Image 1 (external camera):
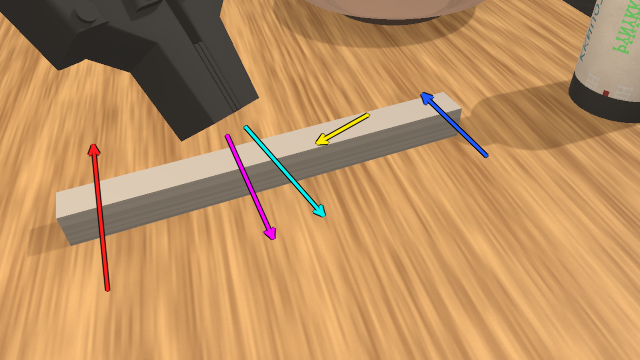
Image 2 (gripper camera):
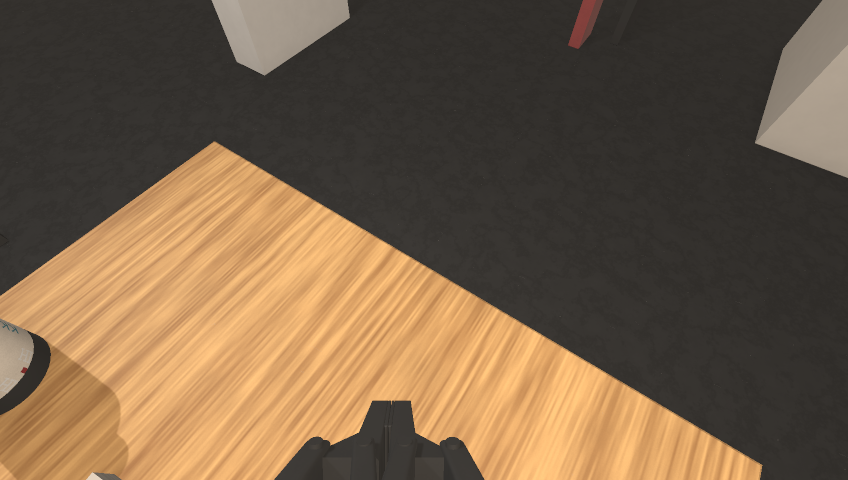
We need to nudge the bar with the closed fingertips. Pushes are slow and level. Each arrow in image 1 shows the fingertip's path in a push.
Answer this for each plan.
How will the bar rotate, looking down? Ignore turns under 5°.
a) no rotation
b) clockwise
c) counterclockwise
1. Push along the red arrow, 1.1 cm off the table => b
